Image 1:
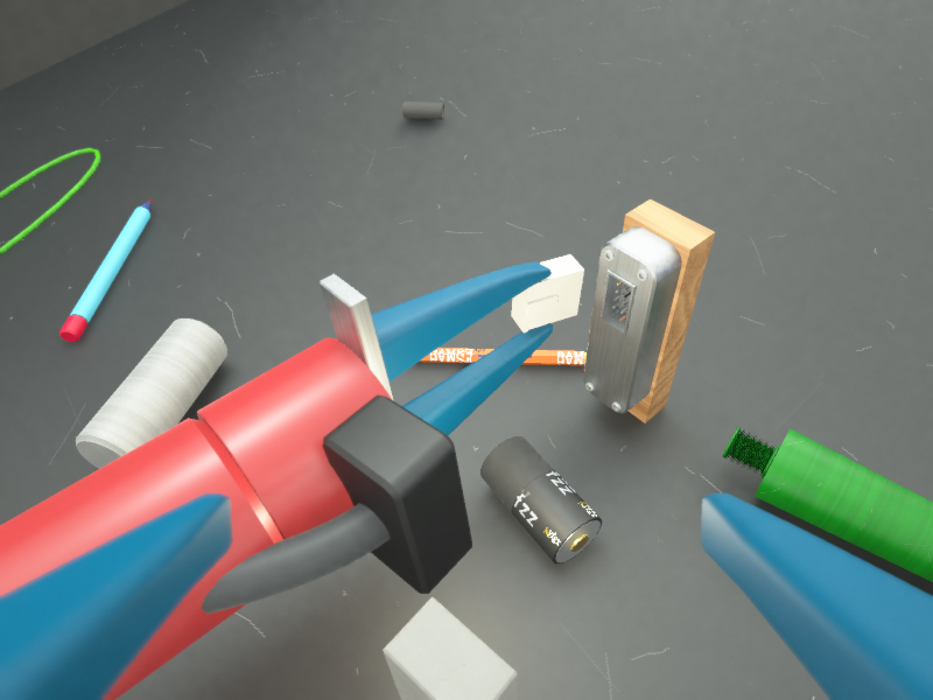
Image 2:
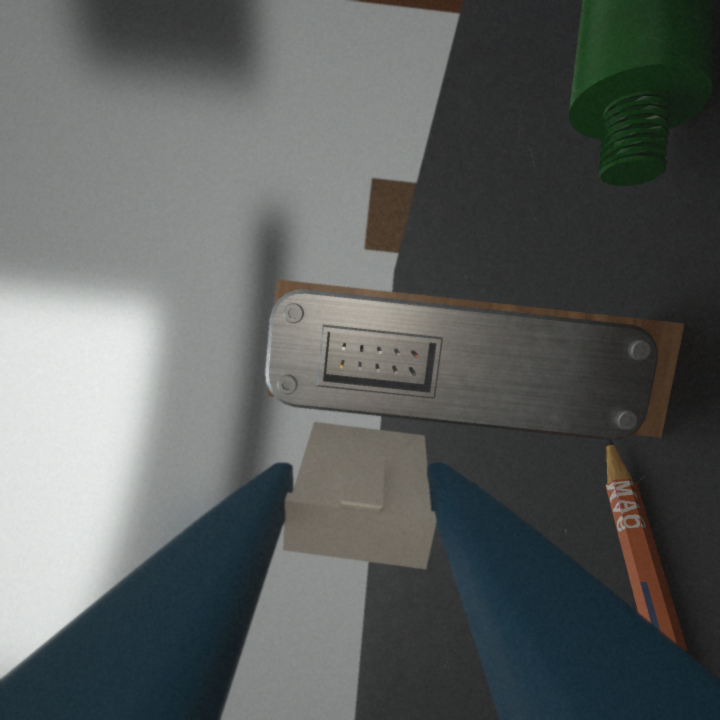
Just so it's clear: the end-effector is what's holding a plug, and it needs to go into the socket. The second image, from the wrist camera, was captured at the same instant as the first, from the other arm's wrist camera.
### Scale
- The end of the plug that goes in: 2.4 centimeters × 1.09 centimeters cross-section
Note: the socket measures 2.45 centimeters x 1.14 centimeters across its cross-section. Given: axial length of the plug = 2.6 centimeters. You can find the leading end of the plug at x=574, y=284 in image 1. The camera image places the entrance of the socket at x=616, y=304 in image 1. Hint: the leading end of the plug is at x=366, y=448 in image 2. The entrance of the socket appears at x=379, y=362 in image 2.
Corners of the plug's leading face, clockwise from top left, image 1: x=571, y=254, x=584, y=269, x=577, y=314, x=564, y=299
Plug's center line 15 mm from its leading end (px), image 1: x=542, y=294
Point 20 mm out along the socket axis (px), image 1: x=582, y=328
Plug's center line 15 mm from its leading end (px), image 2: x=361, y=494
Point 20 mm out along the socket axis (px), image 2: x=383, y=378
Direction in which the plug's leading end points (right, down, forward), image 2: [0.08, -0.41, 0.91]
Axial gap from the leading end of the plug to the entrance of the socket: 4 mm
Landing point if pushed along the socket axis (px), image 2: x=366, y=442
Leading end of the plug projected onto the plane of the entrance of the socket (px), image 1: x=581, y=280
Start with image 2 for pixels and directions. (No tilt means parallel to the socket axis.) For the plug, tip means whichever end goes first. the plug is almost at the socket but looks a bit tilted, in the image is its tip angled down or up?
its tip is angled up.
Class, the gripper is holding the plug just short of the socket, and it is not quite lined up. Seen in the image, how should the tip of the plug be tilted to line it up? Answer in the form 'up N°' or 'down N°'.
down 17°
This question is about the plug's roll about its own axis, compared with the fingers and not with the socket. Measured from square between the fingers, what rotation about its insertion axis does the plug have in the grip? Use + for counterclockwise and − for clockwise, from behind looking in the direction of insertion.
-6°
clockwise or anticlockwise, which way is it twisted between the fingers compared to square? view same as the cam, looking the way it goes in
clockwise
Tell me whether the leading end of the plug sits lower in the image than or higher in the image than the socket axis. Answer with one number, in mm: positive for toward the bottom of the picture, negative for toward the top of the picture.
19
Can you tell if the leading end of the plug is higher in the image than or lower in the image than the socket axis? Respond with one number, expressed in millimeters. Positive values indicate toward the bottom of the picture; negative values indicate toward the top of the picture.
19
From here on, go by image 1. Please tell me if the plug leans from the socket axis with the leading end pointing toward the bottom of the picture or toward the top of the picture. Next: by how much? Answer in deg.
15° down
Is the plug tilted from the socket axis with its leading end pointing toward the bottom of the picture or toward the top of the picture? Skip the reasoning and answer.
Down
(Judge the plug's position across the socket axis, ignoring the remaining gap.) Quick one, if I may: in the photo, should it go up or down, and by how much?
Down, 16 mm
